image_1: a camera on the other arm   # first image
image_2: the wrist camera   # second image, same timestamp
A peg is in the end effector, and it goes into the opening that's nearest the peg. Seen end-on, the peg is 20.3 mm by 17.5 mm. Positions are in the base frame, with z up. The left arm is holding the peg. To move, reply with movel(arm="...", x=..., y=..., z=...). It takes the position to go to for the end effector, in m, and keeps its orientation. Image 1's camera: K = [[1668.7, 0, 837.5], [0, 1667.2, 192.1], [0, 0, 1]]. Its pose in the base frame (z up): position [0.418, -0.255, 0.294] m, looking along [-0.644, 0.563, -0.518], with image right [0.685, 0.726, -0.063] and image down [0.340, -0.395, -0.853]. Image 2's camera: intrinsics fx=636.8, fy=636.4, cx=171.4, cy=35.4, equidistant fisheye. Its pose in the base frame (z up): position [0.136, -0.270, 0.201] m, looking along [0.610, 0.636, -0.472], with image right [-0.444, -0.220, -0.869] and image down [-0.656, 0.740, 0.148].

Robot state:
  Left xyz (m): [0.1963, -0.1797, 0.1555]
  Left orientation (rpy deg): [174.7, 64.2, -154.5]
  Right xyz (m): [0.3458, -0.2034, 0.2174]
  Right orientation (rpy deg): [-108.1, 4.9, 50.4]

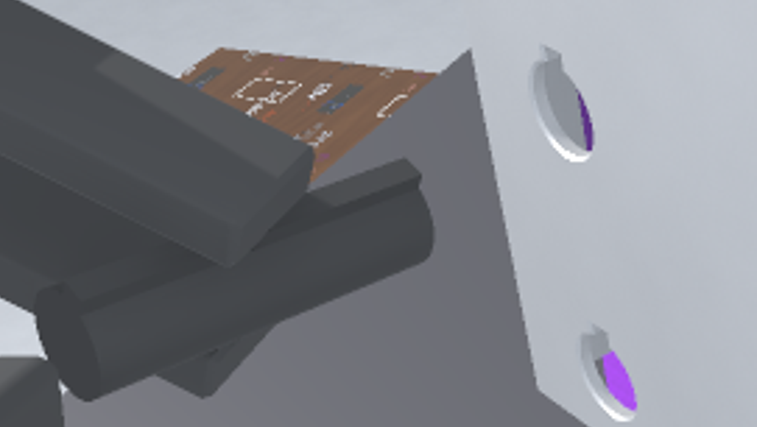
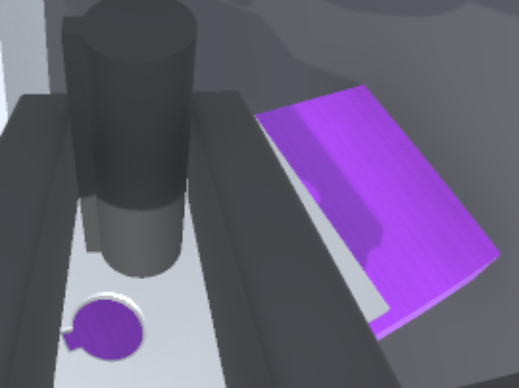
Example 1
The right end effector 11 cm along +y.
movel(arm="right", x=0.3458, y=-0.0934, z=0.2174)
